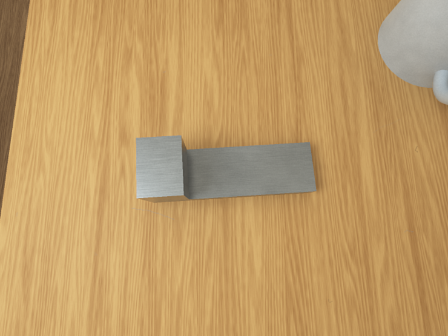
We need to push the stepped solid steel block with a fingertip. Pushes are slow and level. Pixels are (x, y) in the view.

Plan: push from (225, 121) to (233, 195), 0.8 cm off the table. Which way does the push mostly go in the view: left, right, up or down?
down

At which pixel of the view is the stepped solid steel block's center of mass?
(207, 172)

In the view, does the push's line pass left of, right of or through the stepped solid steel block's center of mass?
Right of it

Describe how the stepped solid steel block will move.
It slides, and turns clockwise by about 45° (seen from above).
